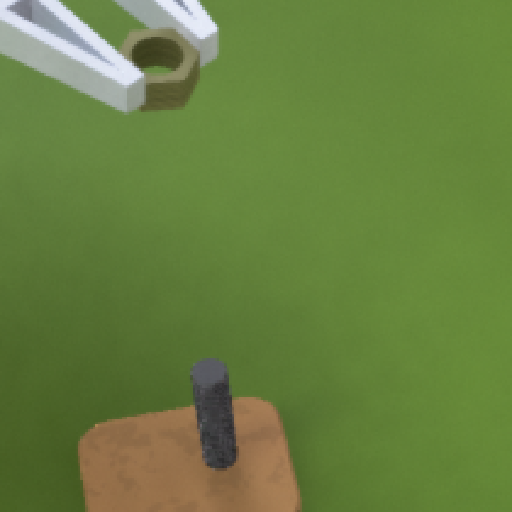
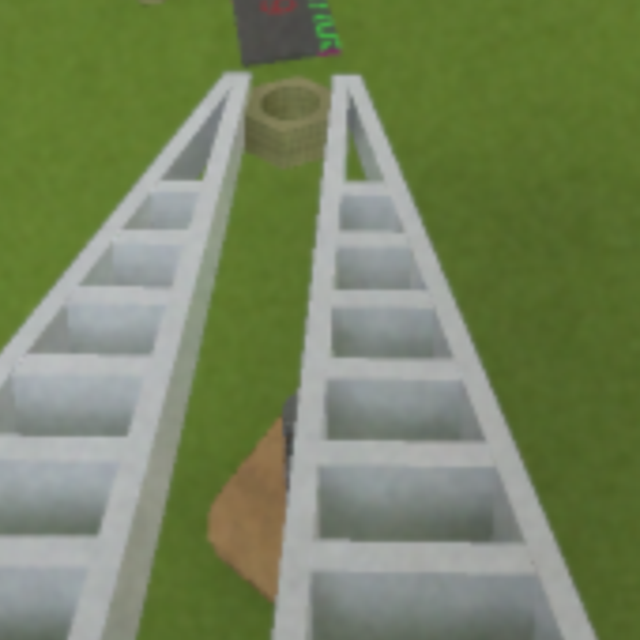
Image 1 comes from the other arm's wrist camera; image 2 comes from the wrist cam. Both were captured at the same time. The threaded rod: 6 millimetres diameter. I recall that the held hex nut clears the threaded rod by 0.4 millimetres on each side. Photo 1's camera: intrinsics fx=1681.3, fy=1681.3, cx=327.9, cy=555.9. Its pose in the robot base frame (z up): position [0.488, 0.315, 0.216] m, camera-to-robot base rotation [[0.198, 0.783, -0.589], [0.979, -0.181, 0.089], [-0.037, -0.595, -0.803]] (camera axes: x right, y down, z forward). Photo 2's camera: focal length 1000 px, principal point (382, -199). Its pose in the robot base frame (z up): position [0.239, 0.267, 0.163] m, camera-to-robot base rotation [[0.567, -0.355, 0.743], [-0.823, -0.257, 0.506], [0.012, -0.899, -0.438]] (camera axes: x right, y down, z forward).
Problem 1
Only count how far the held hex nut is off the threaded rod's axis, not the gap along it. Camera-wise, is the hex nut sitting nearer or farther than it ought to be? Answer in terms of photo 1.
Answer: farther

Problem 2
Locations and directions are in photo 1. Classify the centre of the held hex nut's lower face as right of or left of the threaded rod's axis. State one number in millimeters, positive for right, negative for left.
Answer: -1.5

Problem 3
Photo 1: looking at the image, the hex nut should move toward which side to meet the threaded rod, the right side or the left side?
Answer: the right side

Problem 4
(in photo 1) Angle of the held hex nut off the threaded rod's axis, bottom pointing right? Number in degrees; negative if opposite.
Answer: -5.9

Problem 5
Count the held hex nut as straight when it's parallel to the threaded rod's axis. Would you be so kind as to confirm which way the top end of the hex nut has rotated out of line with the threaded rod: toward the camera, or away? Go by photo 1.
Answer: Toward

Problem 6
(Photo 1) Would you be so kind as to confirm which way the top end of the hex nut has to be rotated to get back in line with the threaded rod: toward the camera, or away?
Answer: Away
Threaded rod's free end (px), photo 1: (208, 371)
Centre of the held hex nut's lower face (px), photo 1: (157, 85)
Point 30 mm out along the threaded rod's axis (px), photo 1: (189, 226)
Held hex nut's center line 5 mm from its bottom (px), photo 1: (157, 56)
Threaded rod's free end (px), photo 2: (302, 410)
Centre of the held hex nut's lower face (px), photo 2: (291, 141)
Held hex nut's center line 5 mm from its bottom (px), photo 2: (290, 103)
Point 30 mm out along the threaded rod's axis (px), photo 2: (297, 262)
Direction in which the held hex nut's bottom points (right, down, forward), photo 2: [-0.01, 0.96, 0.29]
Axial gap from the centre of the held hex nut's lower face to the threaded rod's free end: 53.2 mm
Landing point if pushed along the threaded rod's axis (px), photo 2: (301, 427)
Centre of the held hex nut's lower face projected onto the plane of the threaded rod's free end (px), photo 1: (197, 363)

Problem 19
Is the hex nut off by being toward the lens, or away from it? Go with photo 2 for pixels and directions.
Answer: Toward the lens, 2.4 mm.

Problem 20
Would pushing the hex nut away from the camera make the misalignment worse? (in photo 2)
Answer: No

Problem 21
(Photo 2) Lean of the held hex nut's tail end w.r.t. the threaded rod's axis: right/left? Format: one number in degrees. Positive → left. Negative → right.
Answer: -0.7

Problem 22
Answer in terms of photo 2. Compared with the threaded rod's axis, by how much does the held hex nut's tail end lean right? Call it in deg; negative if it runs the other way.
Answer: 0.7
